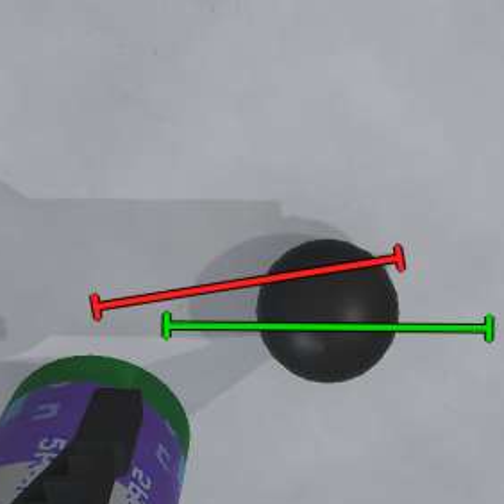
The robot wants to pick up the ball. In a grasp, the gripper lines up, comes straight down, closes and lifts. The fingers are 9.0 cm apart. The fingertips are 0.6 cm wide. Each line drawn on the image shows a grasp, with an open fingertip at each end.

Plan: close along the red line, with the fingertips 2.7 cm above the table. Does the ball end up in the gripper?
No.
